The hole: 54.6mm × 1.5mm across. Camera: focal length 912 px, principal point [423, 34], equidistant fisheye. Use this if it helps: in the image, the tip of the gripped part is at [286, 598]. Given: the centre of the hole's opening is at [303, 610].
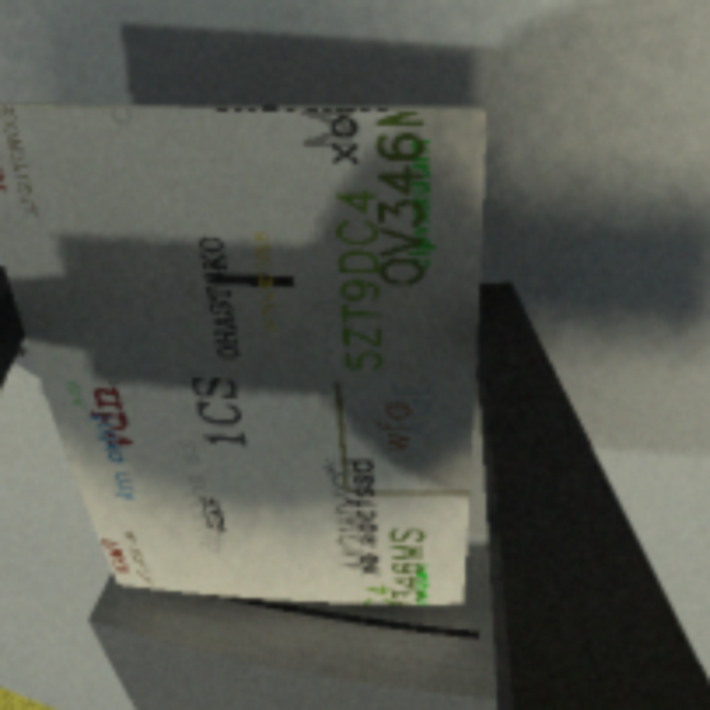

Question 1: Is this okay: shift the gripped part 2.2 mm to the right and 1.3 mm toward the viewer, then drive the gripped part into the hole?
No. Turn the gripped part 8.8° clockwise, as seen from its back end. Then make that move, and guide it straight in.
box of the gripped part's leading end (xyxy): [126, 581, 453, 604]
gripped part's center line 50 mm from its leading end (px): [245, 376]
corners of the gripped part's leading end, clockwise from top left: [127, 581], [453, 600], [453, 604], [126, 586]
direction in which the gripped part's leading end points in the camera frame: [0.00, 0.92, 0.39]
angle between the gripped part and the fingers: 90.0°
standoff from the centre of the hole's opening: 2.4 mm
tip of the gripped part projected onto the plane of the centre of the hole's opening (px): [288, 606]
